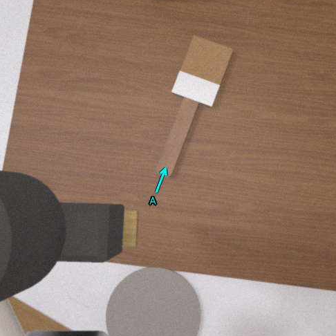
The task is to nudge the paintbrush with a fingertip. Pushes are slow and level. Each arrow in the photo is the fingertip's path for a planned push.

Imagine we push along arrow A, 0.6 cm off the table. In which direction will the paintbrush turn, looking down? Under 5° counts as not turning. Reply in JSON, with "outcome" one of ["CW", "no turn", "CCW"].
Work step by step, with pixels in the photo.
The push goes from (156, 191) to (165, 168).
In the photo, it goes mostly up.
The center of mass is at (193, 96).
The push's line passes through the center of mass.
Pushing up, through the center of mass, slides it with almost no turn.
Answer: {"outcome": "no turn"}
